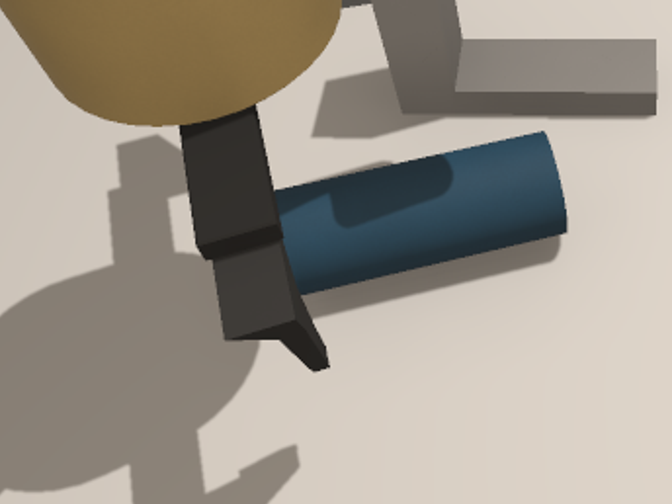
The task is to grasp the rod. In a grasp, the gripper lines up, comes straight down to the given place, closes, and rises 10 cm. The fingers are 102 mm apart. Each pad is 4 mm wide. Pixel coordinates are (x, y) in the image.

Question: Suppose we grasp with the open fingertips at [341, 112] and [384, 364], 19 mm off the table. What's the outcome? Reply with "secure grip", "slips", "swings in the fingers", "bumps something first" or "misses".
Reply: secure grip
